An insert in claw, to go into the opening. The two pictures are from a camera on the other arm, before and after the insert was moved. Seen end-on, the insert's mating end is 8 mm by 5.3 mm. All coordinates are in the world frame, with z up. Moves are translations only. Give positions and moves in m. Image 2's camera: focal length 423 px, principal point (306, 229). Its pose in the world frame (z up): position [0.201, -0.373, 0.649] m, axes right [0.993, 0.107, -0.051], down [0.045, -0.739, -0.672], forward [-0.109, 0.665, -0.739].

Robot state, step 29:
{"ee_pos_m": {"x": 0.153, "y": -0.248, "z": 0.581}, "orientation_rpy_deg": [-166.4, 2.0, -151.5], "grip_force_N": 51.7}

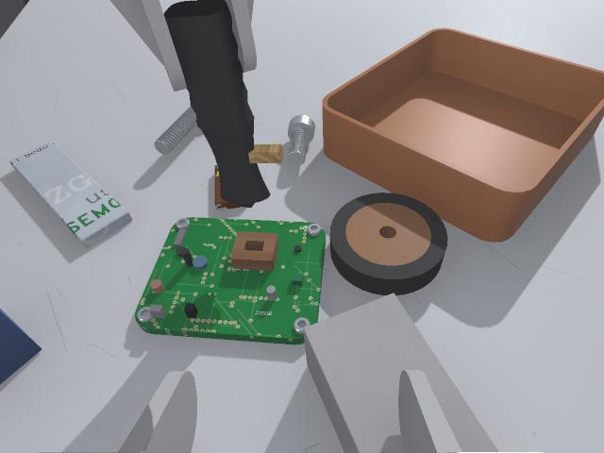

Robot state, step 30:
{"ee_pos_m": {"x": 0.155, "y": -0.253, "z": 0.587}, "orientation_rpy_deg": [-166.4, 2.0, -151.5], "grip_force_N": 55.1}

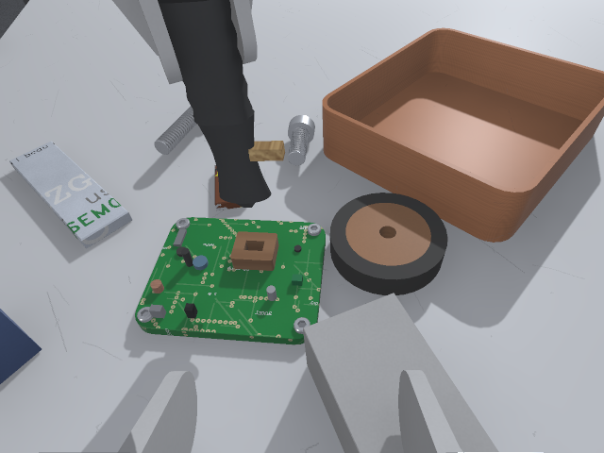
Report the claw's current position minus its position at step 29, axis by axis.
{"x": 0.002, "y": -0.005, "z": 0.006}
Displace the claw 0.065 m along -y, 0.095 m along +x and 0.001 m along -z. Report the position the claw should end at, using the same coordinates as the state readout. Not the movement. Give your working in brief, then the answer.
Now at {"x": 0.155, "y": -0.253, "z": 0.587}
Move by {"x": 0.095, "y": -0.065, "z": -0.001}
x: 0.155 + 0.095 = 0.250
y: -0.253 - 0.065 = -0.318
z: 0.587 - 0.001 = 0.586
Answer: {"x": 0.250, "y": -0.318, "z": 0.586}
